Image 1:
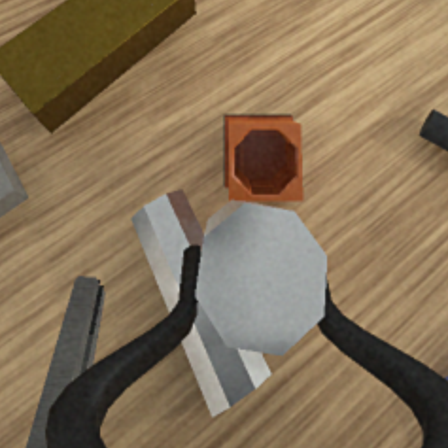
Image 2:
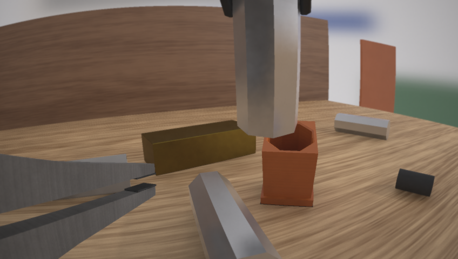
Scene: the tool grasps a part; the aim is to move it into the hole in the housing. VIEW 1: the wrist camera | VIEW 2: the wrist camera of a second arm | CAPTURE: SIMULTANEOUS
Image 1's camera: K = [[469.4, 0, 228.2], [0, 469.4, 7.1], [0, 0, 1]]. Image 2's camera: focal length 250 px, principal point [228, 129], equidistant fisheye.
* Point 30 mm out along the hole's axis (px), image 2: [291, 95]
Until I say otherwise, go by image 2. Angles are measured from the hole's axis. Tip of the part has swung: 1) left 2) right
1
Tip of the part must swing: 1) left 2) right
2
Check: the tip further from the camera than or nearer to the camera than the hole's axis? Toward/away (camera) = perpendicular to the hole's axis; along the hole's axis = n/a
Nearer
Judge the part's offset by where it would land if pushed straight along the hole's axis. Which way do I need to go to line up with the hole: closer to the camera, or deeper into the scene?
Deeper into the scene.
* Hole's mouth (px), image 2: [290, 135]
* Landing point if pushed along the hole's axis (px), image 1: [239, 223]
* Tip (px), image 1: [241, 240]
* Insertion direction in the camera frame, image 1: [0.00, 0.19, 0.98]
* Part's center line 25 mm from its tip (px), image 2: [268, 77]
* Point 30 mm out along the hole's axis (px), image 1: [270, 171]
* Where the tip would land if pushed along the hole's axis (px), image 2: [268, 162]
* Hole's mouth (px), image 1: [265, 161]
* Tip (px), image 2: [267, 124]
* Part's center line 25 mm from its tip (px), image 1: [245, 247]
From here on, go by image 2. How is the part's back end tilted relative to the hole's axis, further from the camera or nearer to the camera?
Further
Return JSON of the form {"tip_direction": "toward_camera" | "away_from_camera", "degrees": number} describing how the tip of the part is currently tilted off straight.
{"tip_direction": "toward_camera", "degrees": 11}
